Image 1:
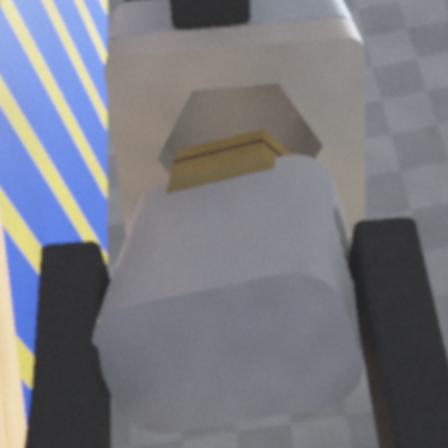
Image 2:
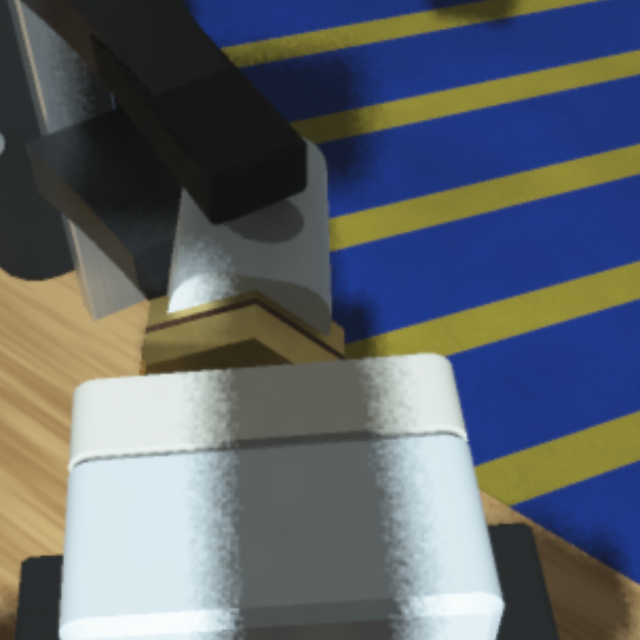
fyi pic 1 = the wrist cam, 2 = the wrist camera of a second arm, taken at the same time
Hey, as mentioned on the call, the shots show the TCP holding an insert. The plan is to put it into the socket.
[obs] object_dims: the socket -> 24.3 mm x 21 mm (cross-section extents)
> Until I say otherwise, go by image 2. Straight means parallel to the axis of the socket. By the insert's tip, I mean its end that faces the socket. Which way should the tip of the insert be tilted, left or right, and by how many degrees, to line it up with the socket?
Right, 4 degrees
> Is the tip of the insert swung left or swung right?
It's swung left.
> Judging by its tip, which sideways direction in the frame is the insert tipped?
Left
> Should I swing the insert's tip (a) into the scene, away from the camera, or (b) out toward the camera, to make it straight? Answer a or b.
a
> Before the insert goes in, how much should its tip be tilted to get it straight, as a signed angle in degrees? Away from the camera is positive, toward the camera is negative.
+6°
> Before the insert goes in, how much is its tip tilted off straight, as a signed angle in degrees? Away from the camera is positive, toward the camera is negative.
-6°
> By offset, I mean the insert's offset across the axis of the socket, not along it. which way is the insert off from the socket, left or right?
left
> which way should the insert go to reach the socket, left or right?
right
